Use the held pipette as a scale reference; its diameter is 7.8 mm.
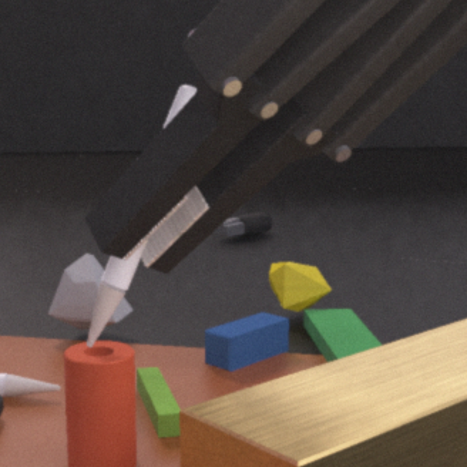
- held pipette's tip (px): (89, 346)
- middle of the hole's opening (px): (99, 351)
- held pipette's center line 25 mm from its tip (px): (122, 263)
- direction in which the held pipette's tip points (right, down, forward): [-0.38, 0.92, 0.05]
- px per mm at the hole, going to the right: 3.6
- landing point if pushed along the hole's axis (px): (89, 347)

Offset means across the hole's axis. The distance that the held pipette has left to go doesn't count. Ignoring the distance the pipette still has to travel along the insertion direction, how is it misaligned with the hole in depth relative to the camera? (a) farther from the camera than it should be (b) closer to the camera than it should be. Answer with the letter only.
a

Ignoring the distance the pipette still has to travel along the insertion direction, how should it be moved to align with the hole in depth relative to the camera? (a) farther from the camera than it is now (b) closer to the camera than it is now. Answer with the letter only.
b

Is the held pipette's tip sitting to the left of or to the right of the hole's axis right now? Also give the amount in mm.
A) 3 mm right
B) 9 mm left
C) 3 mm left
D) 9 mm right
C

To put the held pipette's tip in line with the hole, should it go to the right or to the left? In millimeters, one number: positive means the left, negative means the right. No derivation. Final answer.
-3

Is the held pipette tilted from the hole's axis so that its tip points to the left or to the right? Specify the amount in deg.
left, 24 deg

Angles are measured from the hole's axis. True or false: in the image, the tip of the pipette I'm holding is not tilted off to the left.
False

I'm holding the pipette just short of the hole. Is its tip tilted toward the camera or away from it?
Toward the camera.
